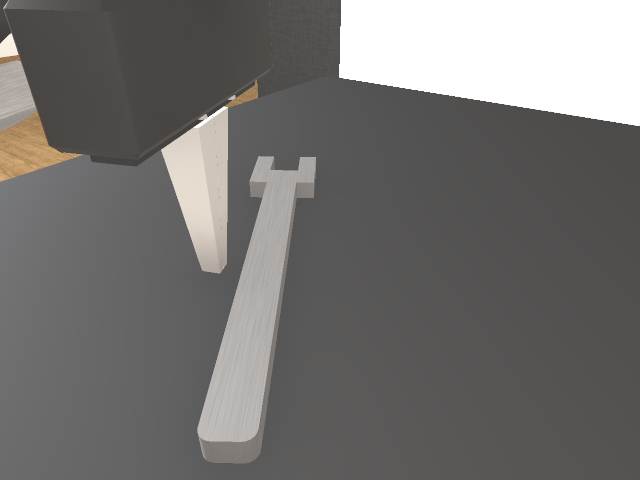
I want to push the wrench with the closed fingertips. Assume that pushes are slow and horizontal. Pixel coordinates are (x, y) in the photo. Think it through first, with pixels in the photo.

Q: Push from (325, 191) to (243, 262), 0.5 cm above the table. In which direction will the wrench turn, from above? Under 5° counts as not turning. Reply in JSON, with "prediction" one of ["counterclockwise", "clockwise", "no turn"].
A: Center of mass: (271, 238)
Looking along the push, its line passes 0.2 cm right of the center of mass.
That leaves almost no lever to turn it.
Answer: {"prediction": "no turn"}
